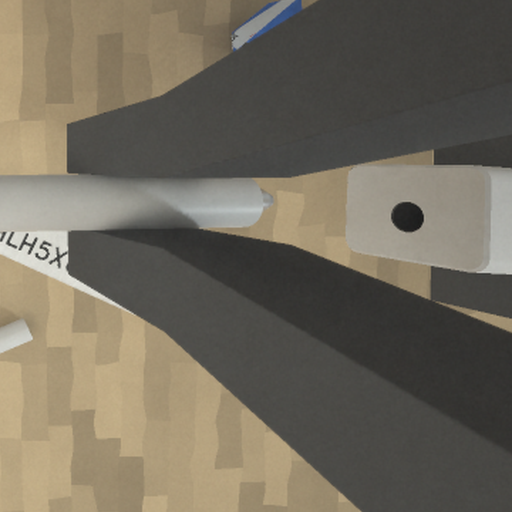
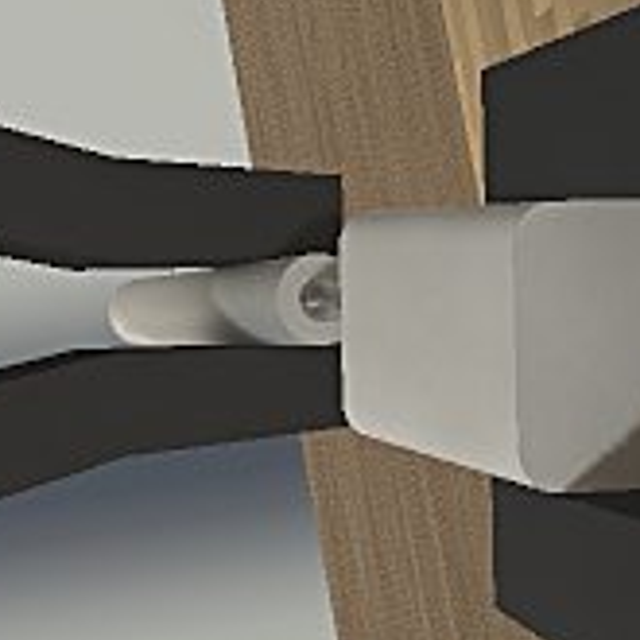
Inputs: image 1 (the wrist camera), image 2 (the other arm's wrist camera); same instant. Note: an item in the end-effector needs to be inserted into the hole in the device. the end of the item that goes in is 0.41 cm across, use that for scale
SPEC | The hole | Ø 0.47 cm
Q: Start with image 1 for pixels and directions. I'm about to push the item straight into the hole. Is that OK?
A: No. Tilt the item's rear end 4° toward the top of the picture, pivoting on its tip. Move the item 1.4 mm toward the bottom of the picture. Then push it straight in.
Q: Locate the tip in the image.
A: [267, 200]
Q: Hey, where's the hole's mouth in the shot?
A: [407, 217]
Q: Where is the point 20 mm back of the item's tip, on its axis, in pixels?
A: [153, 201]
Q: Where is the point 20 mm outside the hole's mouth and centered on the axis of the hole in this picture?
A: [298, 210]
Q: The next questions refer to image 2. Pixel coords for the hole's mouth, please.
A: [482, 329]
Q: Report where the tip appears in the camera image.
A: [342, 297]
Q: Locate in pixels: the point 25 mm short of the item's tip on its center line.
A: [241, 304]
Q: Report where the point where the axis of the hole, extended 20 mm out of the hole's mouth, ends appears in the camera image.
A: [367, 315]
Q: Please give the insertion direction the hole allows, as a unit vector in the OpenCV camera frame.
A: [0.15, -0.02, -0.99]
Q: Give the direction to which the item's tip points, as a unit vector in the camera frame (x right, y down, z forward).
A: [0.18, -0.08, -0.98]
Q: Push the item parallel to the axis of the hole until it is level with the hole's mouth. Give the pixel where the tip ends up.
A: [483, 310]
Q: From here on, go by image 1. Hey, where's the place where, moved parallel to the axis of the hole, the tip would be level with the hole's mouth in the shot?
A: [406, 208]
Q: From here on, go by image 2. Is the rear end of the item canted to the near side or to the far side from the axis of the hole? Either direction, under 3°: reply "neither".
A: neither
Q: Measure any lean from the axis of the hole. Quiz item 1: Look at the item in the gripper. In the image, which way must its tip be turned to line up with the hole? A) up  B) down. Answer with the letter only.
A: B
